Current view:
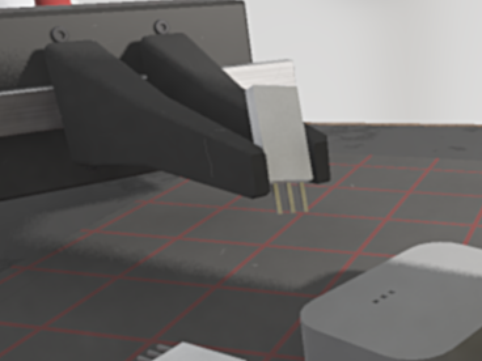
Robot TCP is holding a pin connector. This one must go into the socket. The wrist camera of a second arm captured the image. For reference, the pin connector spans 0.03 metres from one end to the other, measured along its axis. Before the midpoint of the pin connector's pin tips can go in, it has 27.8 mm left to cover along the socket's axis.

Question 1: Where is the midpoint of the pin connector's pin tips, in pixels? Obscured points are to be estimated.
[292, 213]
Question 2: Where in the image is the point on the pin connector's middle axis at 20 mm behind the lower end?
[278, 130]
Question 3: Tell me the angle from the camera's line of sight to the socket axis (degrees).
64
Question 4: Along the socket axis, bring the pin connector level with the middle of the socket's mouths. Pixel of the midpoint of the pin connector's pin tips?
[304, 313]
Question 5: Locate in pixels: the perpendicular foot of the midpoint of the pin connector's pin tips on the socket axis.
[379, 199]
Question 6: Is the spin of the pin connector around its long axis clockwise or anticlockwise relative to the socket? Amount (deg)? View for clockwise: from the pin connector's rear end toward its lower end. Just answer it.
16 deg clockwise
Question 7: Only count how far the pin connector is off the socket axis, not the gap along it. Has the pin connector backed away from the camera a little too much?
No
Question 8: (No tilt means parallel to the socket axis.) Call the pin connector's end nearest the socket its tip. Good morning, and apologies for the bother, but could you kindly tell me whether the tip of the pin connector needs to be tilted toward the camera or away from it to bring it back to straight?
Away
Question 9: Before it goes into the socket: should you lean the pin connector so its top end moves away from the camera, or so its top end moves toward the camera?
toward
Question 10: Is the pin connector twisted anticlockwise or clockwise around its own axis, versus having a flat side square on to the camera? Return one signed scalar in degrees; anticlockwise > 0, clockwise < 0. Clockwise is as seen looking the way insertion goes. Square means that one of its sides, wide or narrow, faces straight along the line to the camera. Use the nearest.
26
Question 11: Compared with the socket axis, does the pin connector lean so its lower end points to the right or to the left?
Right
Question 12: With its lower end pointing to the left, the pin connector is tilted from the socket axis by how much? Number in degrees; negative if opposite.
-5
